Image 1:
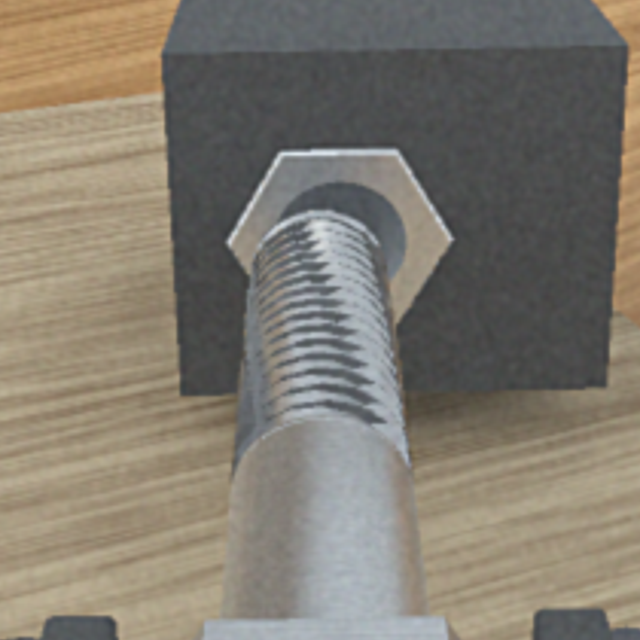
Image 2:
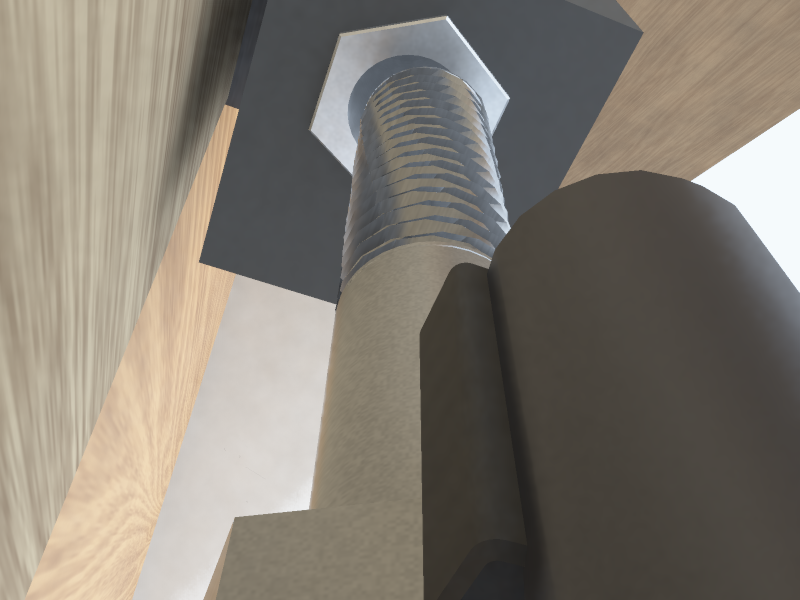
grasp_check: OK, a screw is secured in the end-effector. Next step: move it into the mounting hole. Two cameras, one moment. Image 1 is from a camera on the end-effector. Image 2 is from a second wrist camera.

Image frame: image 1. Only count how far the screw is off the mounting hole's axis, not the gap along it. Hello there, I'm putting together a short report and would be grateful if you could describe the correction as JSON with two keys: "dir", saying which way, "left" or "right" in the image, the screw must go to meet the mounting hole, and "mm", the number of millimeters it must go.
{"dir": "right", "mm": 3.3}

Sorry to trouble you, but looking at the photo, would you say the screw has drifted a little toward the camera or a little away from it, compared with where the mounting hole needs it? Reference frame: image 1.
toward
